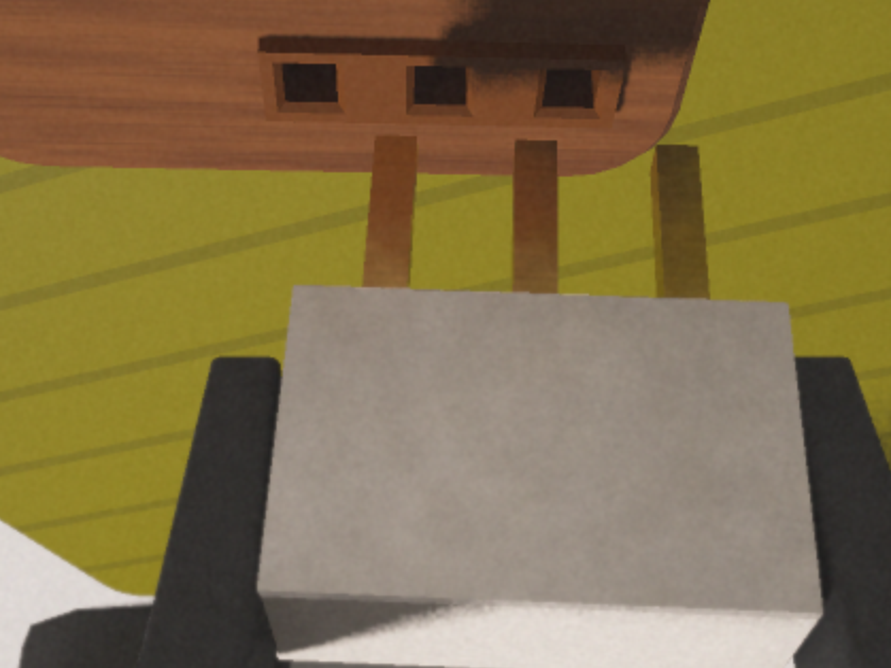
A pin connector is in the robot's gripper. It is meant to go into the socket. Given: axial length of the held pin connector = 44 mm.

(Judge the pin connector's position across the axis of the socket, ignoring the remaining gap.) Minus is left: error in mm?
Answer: 8.2 mm
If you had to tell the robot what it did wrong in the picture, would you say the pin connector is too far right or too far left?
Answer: I'd say it's too far right.
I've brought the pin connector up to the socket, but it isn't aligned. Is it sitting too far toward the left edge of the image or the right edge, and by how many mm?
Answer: The right edge, 8.2 mm
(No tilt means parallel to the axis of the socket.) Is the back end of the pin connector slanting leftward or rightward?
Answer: It slants leftward.
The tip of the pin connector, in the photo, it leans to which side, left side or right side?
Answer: right
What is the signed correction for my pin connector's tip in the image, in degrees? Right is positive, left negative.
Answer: -2°
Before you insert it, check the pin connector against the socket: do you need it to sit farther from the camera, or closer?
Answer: Farther
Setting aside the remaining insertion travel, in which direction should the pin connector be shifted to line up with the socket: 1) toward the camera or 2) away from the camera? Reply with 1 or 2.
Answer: 2
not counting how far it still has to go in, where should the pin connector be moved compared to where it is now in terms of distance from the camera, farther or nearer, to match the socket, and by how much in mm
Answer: farther, 1.8 mm
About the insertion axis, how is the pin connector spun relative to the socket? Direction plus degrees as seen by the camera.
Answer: CCW 2°
